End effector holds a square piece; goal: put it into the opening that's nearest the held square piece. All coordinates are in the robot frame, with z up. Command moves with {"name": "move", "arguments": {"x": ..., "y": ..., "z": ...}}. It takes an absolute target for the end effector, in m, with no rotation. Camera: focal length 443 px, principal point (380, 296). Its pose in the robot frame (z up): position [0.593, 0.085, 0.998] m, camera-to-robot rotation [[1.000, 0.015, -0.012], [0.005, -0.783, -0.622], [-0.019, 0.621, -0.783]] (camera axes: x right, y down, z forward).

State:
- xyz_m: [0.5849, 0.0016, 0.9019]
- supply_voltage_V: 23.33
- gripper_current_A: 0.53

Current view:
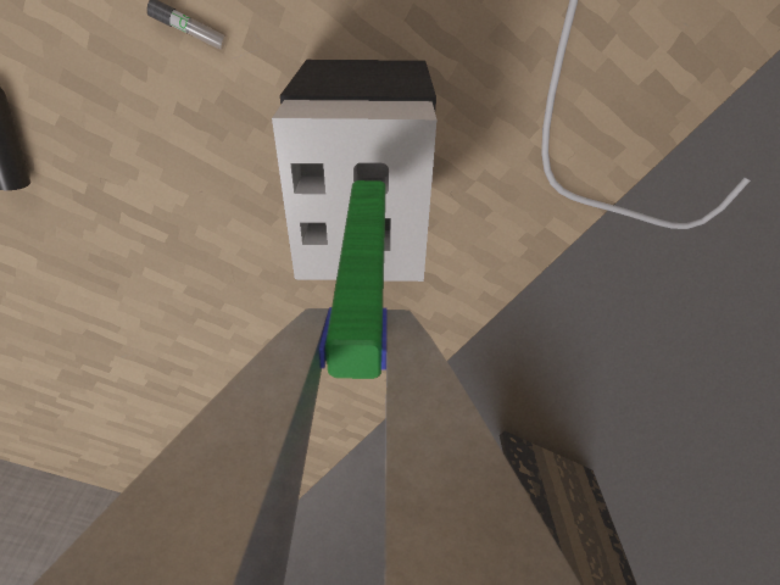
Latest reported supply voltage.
23.33 V

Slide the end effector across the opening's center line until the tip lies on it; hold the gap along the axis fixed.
{"name": "move", "arguments": {"x": 0.5853, "y": 0.0012, "z": 0.9019}}

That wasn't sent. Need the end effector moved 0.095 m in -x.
{"name": "move", "arguments": {"x": 0.4899, "y": 0.0016, "z": 0.9019}}
